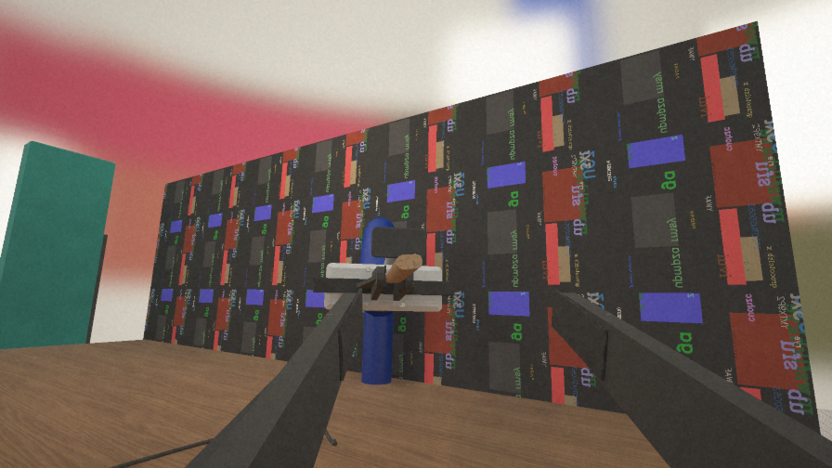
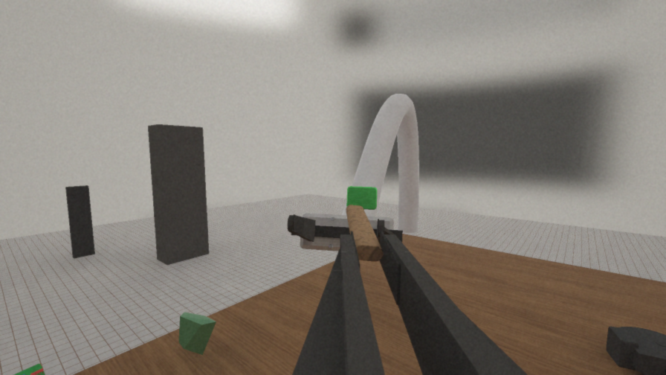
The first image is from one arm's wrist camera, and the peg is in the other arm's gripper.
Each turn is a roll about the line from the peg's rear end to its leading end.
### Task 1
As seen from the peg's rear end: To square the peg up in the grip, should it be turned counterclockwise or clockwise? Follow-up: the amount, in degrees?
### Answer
6° counterclockwise
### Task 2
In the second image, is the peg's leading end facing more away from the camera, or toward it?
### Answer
Away
